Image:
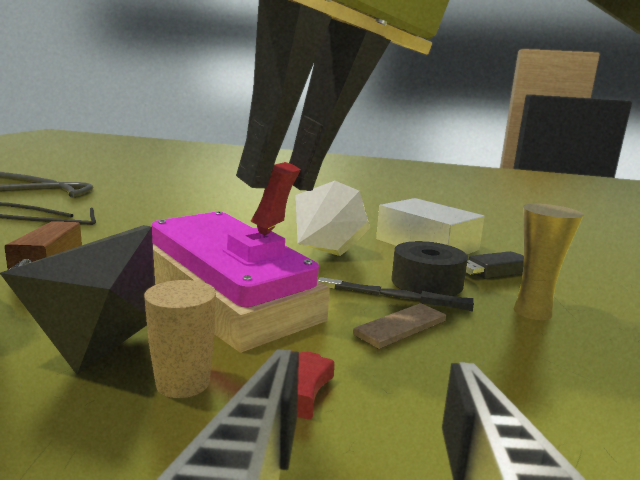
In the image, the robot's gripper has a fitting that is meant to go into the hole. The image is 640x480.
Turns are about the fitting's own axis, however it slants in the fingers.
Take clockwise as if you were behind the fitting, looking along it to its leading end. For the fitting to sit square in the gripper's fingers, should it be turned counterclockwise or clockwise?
clockwise

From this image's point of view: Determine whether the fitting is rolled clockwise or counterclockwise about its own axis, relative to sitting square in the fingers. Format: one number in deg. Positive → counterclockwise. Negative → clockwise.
+25
